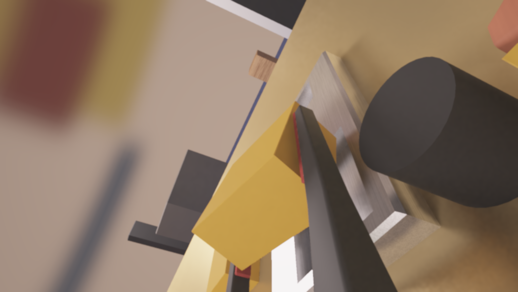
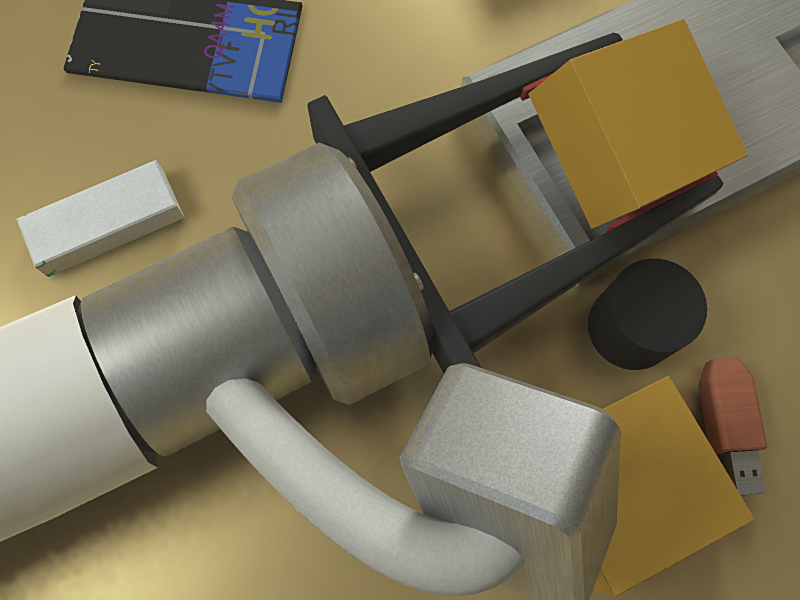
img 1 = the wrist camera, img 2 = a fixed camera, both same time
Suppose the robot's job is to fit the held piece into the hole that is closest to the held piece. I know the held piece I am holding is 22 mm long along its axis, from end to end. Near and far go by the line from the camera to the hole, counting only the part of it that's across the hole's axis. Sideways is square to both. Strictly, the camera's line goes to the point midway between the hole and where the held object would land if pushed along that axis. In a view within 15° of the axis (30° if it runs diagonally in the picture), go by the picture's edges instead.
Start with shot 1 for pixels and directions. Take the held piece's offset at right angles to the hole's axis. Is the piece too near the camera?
Yes
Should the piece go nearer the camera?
No
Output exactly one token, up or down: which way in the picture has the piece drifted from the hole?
down
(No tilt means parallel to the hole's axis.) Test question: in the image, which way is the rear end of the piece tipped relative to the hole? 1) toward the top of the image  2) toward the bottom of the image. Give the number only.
1
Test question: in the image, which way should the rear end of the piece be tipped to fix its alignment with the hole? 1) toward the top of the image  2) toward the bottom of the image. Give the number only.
2
